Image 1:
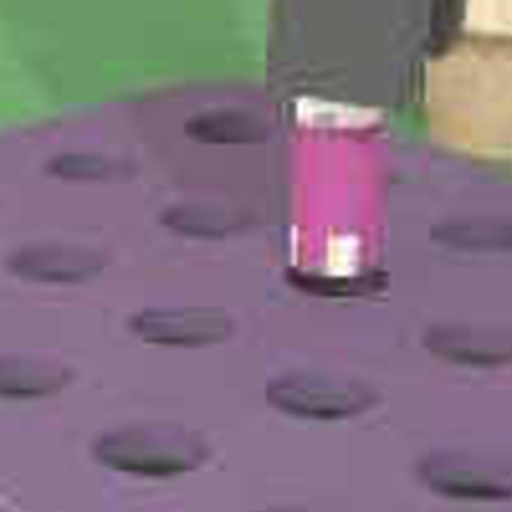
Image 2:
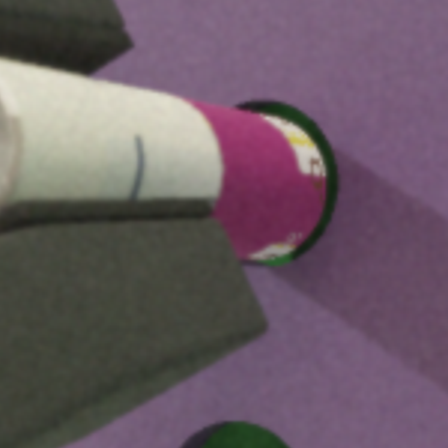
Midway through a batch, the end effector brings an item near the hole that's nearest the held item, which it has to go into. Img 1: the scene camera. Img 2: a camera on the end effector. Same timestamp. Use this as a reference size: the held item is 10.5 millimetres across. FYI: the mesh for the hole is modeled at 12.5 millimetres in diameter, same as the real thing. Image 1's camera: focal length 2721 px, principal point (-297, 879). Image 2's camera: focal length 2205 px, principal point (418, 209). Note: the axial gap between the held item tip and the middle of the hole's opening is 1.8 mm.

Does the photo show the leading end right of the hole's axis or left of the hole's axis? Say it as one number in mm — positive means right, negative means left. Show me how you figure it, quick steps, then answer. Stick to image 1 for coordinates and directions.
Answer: Leading end at (334, 261), hole at (336, 277)
Gap along the axis ≈ 1.8 mm
Pushed straight in, it lands at (333, 274)
Its miss has a component of 3.4 px left
Scale that way ≈ 8.42 px/mm
Offset = 3.4 / 8.42 = 0.4 mm
Final answer: -0.4
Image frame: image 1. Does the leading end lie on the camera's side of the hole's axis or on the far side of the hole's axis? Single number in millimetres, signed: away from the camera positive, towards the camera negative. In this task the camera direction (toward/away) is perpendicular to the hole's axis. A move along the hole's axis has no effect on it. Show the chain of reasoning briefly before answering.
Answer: Image 1: leading end at (334, 261), hole at (336, 277)
Image 2: leading end at (261, 188), hole at (261, 183)
Let g be the gap along the axis, d the offset away from image 1's camera, and s the offset to the right in image 1
s ≈ -0.4 mm
In image 1 it looks 2.0 mm out along the axis: 0.93 g + 0.38 d = 2.0
In image 2 it looks 0.0 mm out along the axis: 0.43 g - 0.63 d + 0.64 s = 0.0
Solving: g = 1.8 mm, d = 0.8 mm
Final answer: +0.8
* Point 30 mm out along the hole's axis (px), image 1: (360, 30)
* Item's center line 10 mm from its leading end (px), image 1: (338, 181)
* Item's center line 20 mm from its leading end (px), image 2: (136, 171)
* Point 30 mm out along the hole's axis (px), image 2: (50, 171)
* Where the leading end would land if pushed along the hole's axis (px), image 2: (272, 188)
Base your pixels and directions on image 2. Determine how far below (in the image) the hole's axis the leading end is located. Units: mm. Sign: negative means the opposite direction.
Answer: +0.3
